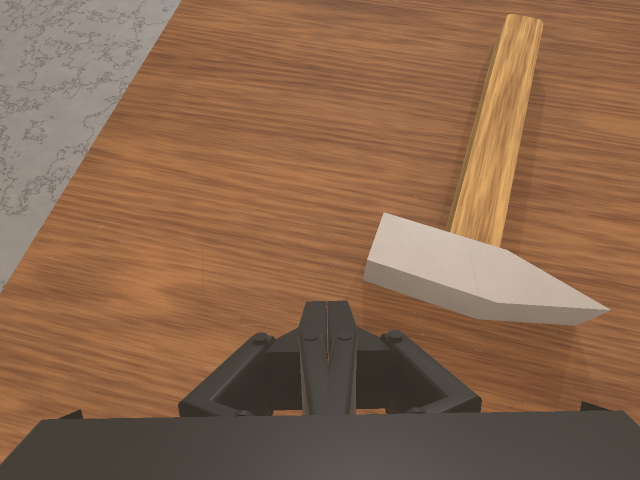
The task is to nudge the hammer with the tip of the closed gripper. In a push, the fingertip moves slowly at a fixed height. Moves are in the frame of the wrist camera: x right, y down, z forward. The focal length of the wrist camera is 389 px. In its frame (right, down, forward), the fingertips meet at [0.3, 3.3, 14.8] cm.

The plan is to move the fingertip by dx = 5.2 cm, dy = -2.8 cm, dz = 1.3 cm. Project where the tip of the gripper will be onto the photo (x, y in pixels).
[453, 250]

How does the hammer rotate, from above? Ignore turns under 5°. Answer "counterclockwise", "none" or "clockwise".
clockwise

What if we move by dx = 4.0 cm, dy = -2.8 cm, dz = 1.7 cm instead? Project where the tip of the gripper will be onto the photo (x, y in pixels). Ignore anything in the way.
[421, 250]
